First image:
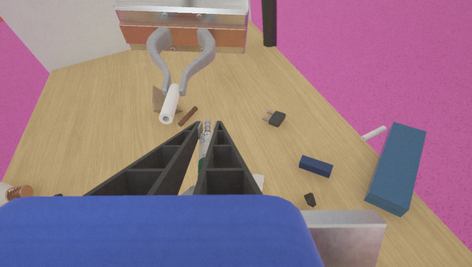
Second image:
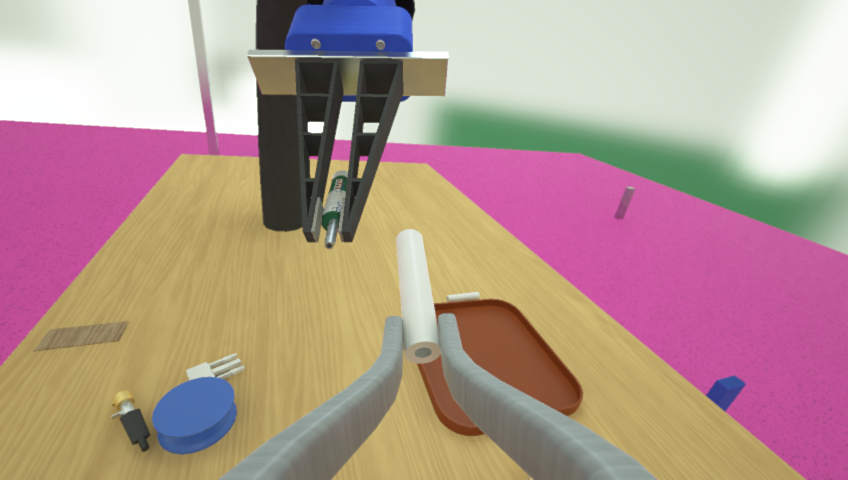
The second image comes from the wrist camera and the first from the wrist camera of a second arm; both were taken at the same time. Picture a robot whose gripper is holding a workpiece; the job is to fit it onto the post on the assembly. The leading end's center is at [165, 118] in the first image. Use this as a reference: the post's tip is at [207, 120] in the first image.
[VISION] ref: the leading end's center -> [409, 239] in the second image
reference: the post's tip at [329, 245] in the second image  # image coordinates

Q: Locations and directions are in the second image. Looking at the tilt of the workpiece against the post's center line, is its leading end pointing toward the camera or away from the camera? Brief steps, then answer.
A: If it were straight, the workpiece would be seen about 32° from end-on
It's seen about 38° from end-on
Its tail end leans 38 - 32 = 6° away from the camera, so its leading end points toward the camera
Final answer: toward
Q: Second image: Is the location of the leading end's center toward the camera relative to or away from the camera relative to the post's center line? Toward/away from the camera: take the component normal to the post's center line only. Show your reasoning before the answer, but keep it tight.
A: The second image: leading end at [409, 239], post at [329, 245]
The first image: leading end at [165, 118], post at [207, 120]
Let g be the gap along the axis, d the offset away from the second image's camera, and s the offset to the right in the second image
s ≈ 29.9 mm
In the second image it looks -8.2 mm out along the axis: 0.55 g + 0.82 d - 0.16 s = -8.2
In the first image it looks 0.2 mm out along the axis: 0.65 g - 0.75 d - 0.15 s = 0.2
Solving: g = 1.4 mm, d = -5.1 mm
Final answer: toward
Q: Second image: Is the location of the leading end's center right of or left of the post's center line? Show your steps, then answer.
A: Leading end at [409, 239], post at [329, 245]
Gap along the axis ≈ 1.4 mm
Pushed straight on, it lands at [409, 237]
Its miss has a component of 79.5 px right
Scale that way ≈ 2.66 px/mm
Offset = 79.5 / 2.66 = 29.9 mm
Final answer: right
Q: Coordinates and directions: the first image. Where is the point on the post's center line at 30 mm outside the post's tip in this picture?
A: [208, 96]
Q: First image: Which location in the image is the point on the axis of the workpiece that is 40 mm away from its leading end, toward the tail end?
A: [173, 93]
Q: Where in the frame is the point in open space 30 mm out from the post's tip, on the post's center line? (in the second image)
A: [318, 298]
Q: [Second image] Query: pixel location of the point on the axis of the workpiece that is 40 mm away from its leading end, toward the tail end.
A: [419, 323]
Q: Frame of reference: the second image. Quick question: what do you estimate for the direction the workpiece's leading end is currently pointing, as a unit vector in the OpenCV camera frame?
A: [-0.11, -0.63, 0.77]
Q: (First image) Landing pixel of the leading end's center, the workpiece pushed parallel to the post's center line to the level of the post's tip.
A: [165, 120]
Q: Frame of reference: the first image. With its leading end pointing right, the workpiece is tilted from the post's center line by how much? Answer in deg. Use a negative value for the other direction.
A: -2
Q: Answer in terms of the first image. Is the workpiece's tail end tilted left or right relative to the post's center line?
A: right
